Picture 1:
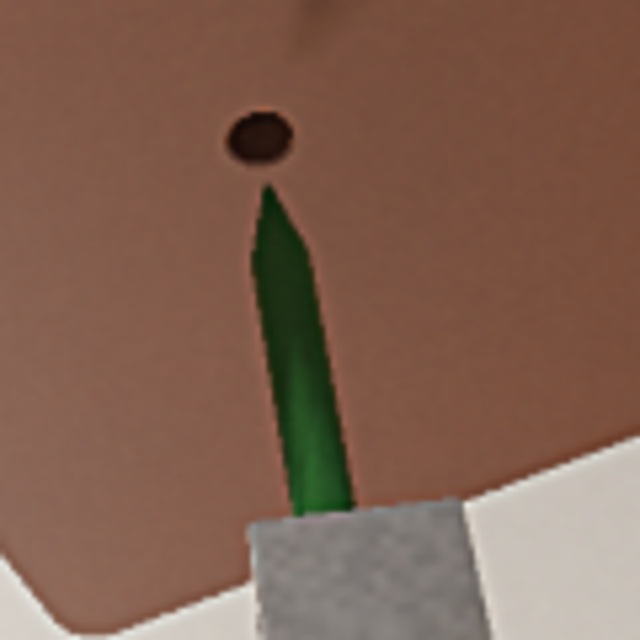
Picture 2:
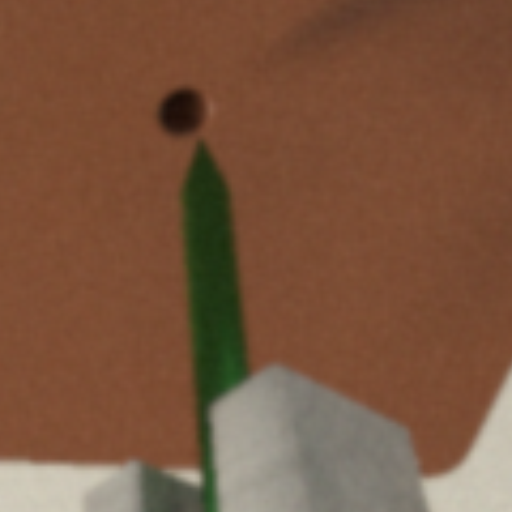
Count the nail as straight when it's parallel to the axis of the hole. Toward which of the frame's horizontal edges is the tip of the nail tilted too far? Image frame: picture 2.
Toward the top edge
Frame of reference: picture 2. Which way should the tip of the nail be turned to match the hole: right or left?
Left
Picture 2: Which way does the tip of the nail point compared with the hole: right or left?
Right
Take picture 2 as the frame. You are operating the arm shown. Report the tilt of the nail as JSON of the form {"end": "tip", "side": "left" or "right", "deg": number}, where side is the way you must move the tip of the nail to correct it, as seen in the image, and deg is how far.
{"end": "tip", "side": "left", "deg": 12}
